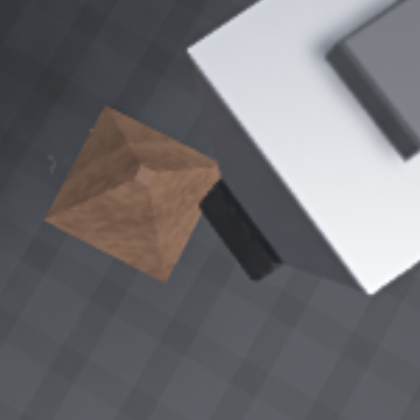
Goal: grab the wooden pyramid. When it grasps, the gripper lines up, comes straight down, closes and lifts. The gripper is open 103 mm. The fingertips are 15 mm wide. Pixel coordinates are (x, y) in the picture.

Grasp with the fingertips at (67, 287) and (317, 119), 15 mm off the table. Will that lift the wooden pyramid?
No.
